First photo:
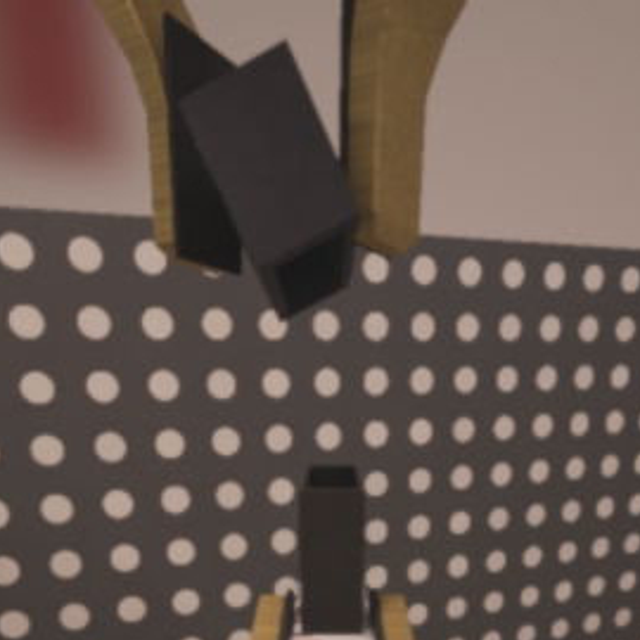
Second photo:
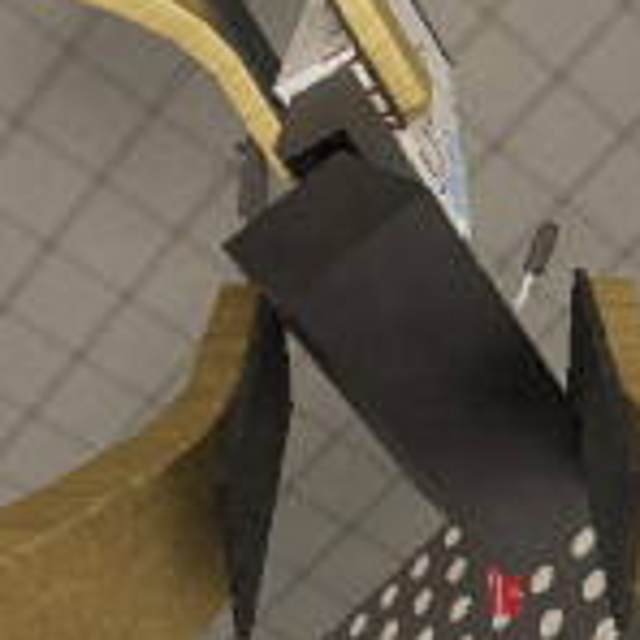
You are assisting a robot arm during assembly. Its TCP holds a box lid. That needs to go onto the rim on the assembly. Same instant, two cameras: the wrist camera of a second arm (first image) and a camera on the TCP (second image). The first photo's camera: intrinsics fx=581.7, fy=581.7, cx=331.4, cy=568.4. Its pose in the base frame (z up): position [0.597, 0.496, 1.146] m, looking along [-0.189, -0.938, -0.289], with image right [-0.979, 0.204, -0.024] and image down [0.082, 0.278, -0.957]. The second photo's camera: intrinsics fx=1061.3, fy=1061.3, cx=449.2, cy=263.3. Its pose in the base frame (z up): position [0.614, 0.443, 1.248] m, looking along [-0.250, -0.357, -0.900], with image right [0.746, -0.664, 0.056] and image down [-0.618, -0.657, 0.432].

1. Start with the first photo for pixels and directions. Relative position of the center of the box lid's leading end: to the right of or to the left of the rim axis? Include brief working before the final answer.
Leading end at (313, 280), rim at (331, 475)
Gap along the axis ≈ 27.3 mm
Pushed straight on, it lands at (314, 476)
Its miss has a component of 17.0 px left
Scale that way ≈ 6.49 px/mm
Offset = 17.0 / 6.49 = 2.6 mm
Answer: Left
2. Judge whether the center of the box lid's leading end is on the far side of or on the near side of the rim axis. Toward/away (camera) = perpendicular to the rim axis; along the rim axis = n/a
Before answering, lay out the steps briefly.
The first photo: leading end at (313, 280), rim at (331, 475)
The second photo: leading end at (379, 329), rim at (371, 230)
Let g be the gap along the axis, d the offset away from the first photo's camera, and s the offset to the right in the first photo
s ≈ -2.6 mm
In the first photo it looks 26.9 mm out along the axis: 0.99 g + 0.13 d = 26.9
In the second photo it looks 9.1 mm out along the axis: 0.42 g + 0.73 d + 0.54 s = 9.1
Solving: g = 27.3 mm, d = -1.3 mm
Answer: Near side
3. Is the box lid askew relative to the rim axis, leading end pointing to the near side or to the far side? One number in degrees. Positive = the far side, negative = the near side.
-4
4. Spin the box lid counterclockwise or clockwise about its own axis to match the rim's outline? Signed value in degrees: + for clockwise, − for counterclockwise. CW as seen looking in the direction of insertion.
1
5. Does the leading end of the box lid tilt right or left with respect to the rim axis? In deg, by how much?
Right, 26°
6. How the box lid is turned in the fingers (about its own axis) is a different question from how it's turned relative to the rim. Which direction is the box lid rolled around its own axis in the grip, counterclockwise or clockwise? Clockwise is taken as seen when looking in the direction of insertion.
Counterclockwise
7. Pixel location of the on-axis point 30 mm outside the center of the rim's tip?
(331, 260)
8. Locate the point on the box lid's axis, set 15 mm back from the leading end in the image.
(262, 171)
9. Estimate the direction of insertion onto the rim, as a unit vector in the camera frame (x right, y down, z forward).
[0.00, 0.96, 0.29]
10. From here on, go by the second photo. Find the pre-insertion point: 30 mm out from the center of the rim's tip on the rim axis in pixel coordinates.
(361, 367)
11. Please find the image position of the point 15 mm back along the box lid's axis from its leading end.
(452, 383)
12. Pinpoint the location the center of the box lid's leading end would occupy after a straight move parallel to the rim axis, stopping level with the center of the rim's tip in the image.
(385, 211)
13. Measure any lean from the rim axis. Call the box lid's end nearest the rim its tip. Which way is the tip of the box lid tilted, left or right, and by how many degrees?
Left, 23 degrees
